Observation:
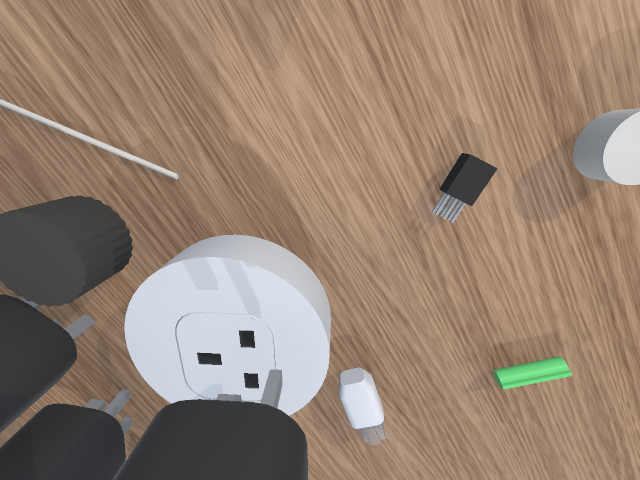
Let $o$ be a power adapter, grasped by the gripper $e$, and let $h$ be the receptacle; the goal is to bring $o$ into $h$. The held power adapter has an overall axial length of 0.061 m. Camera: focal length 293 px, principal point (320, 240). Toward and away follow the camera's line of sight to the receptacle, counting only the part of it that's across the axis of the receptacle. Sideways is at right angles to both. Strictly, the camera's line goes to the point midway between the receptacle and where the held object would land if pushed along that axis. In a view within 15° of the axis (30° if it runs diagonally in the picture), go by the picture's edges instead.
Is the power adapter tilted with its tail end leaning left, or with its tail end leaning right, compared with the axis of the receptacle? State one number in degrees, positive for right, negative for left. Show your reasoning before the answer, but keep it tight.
Tip at (251, 398)
20 mm back along its center line: (232, 457)
If it were straight, that would be at (232, 457)
The difference has a component of 0.0 px right
At about 3.45 px/mm, that's 0.0 / 3.45 = 0.0 mm
Its tail end leans asin(0.0 / 20) = 0° that way
Answer: 0

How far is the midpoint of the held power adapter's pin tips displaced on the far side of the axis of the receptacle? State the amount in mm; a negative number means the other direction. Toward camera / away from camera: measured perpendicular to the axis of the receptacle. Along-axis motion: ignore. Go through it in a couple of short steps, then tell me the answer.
Tip at (251, 398), receptacle at (227, 359)
Gap along the axis ≈ 19.2 mm
Pushed straight in, it lands at (264, 359)
Its miss has a component of 13.4 px towards the camera
Scale that way ≈ 1.86 px/mm
Offset = 13.4 / 1.86 = 7.2 mm
Answer: -7.2
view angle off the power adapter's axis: 51 degrees
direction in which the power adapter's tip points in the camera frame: [0.06, -0.35, 0.94]
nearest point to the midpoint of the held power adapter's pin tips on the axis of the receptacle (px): (207, 398)
